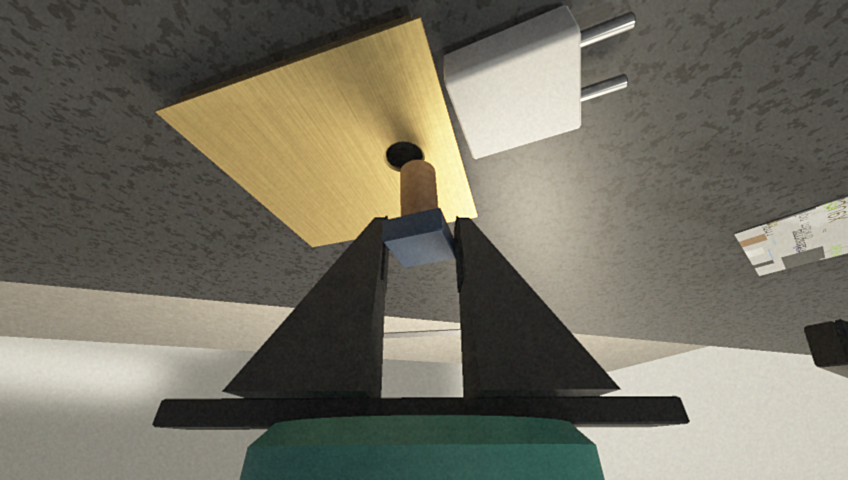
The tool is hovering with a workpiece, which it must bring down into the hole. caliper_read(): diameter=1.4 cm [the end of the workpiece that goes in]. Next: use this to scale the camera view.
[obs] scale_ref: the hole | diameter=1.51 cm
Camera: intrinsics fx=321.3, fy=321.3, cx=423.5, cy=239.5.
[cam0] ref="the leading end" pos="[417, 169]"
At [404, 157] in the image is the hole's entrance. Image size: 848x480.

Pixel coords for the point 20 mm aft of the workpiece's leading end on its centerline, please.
[419, 209]
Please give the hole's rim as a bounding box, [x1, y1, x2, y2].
[385, 143, 422, 171]
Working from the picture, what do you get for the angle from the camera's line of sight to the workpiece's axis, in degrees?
44.9
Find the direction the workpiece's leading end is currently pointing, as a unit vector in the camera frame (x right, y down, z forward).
[-0.04, -0.84, 0.54]
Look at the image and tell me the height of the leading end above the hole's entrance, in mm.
5.0
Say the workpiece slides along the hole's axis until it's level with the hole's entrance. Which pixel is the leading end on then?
[417, 160]
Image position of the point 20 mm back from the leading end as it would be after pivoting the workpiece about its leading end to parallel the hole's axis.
[417, 209]
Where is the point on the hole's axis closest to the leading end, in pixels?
[403, 166]
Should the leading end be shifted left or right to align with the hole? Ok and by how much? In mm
5.6 mm left
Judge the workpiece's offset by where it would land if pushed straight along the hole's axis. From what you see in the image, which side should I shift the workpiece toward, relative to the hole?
The left
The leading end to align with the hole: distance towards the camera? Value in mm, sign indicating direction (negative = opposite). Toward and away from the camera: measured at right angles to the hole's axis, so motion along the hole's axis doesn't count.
1.3
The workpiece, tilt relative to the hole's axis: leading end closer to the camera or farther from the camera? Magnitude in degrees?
0.1 degrees farther
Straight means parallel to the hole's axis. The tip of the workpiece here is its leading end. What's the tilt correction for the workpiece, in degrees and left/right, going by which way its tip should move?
2.1° right
